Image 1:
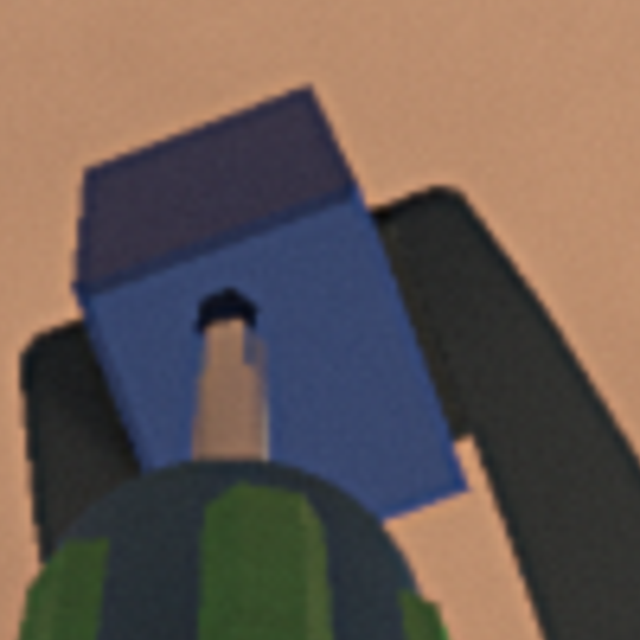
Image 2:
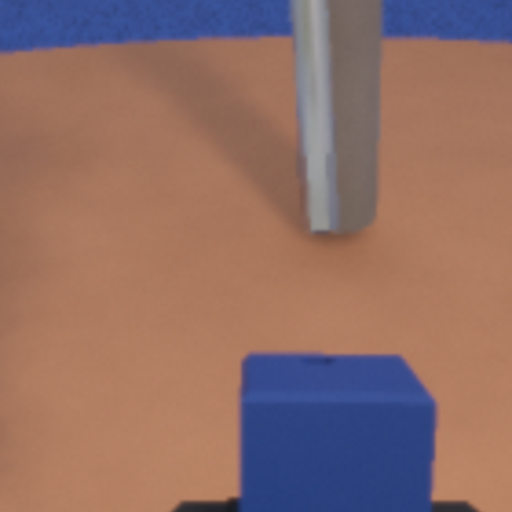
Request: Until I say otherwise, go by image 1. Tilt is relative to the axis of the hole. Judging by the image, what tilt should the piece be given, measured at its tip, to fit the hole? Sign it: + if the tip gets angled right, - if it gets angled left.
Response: -2°
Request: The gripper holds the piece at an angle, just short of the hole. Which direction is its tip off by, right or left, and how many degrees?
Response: Right, 2 degrees
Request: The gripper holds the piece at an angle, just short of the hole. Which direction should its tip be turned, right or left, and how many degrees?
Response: Left, 2 degrees
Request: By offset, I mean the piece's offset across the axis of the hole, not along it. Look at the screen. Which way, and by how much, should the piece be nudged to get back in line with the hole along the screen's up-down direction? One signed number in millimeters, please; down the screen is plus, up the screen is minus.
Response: +1.5 mm
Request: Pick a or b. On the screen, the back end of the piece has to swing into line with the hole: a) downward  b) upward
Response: b
